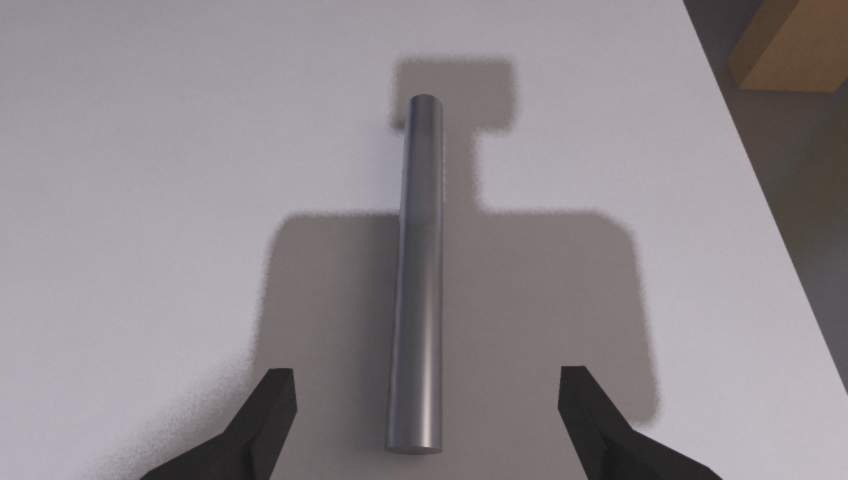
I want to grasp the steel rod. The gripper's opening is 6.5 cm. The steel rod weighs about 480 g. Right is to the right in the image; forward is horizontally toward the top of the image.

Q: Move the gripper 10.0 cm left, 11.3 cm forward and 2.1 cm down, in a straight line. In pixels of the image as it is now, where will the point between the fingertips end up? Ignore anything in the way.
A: [189, 128]

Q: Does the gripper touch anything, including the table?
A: No.

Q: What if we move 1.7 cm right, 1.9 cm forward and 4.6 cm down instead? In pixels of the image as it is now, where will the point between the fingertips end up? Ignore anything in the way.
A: [476, 367]

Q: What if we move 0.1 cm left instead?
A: [424, 388]

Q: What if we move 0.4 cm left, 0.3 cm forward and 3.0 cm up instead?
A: [407, 331]
